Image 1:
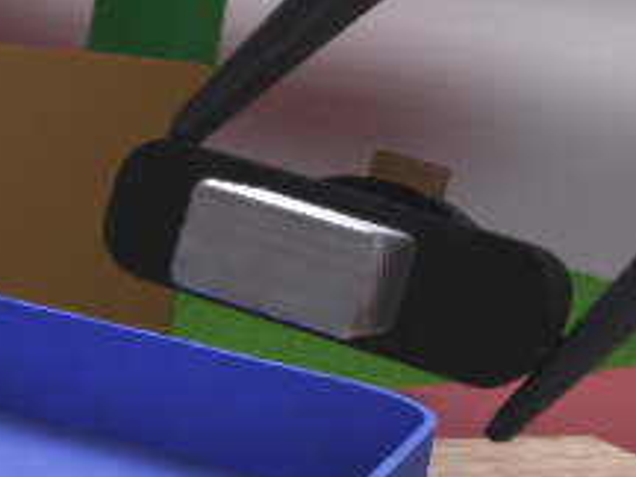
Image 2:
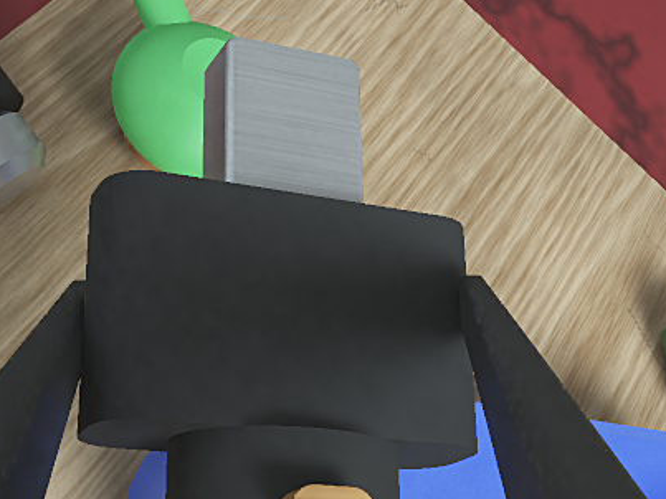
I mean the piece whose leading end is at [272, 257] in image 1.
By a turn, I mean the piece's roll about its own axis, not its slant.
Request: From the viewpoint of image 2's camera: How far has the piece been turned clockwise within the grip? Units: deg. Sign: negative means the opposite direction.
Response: 23.5
